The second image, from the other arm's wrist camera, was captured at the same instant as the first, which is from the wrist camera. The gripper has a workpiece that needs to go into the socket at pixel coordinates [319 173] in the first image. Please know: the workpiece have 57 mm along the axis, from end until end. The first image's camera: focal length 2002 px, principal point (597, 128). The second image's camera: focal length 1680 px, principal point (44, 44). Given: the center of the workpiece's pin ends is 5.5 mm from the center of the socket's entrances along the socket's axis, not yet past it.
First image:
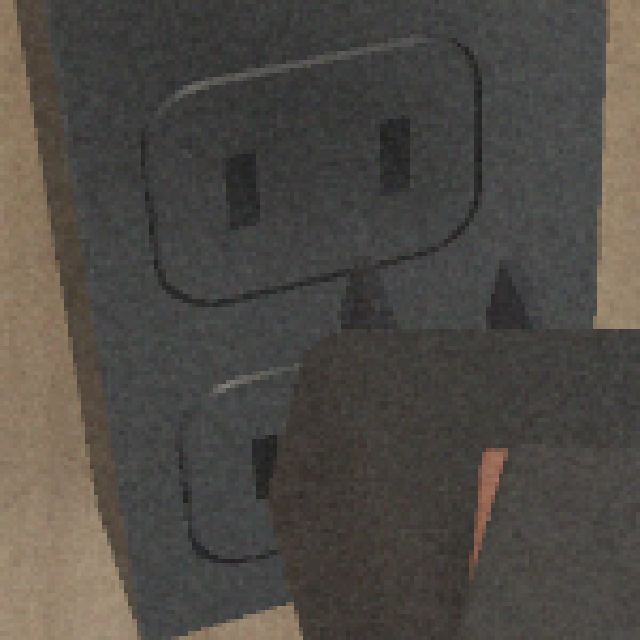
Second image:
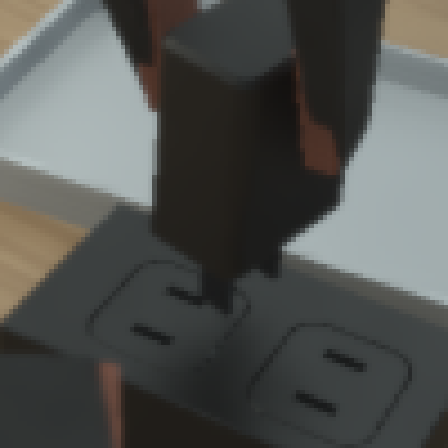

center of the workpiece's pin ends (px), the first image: (428, 284)
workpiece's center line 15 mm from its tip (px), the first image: (477, 407)
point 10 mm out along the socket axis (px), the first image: (359, 246)
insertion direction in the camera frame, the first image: [-0.40, -0.54, 0.74]
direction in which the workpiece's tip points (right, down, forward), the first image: [-0.31, -0.56, 0.76]
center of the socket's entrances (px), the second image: (169, 315)
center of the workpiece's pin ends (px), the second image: (239, 288)
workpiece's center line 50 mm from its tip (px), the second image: (263, 55)
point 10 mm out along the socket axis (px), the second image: (174, 269)
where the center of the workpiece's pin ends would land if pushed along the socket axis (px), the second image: (235, 313)
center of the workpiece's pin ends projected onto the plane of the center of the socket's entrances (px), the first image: (405, 245)
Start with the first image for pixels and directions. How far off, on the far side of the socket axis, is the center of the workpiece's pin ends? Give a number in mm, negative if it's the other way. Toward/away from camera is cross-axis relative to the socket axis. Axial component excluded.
11.4
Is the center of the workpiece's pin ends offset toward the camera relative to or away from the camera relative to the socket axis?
away
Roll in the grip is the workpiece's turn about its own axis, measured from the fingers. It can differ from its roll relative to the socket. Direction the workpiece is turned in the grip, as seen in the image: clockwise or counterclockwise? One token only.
clockwise
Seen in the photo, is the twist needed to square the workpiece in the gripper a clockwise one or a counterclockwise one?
It's a counterclockwise twist.
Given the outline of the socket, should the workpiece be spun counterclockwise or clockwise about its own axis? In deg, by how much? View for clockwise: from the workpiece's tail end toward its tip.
counterclockwise, 14.3°
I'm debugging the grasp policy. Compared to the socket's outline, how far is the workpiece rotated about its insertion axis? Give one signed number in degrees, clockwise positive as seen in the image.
14.3°
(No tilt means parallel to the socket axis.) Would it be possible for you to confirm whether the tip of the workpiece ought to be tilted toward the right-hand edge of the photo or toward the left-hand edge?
It ought to be tilted toward the left-hand edge.
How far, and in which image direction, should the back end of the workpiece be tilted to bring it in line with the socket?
5.4° to the right
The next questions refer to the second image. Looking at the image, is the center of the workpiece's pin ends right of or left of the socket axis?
right
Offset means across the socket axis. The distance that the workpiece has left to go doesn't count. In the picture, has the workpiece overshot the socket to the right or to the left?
It has overshot to the right.
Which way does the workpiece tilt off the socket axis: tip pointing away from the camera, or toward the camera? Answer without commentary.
away
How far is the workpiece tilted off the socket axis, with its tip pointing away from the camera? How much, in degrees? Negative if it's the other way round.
5.4
